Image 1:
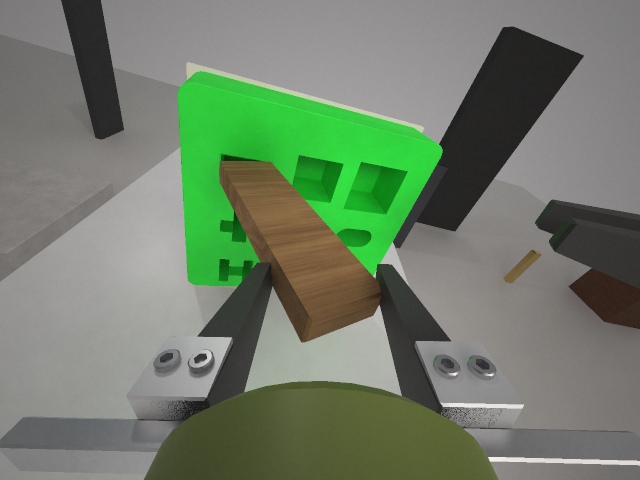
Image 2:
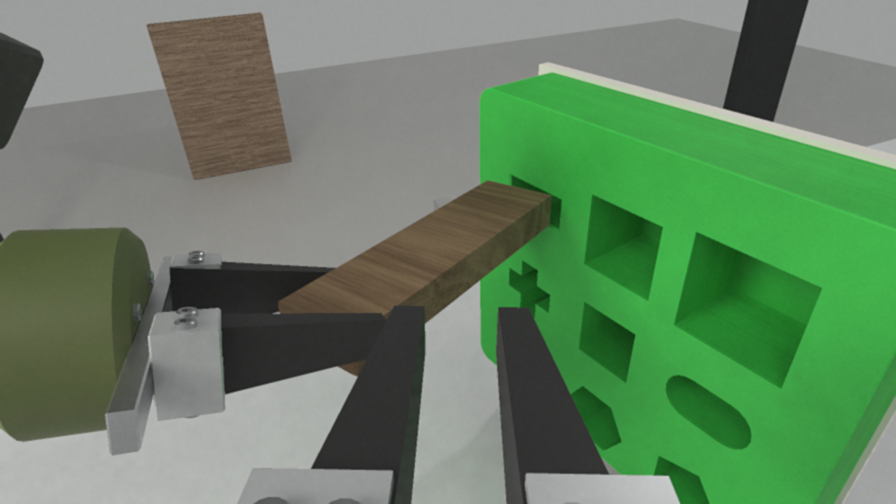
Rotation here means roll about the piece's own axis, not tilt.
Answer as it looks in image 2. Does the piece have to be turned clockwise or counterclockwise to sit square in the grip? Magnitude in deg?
Counterclockwise, 14°
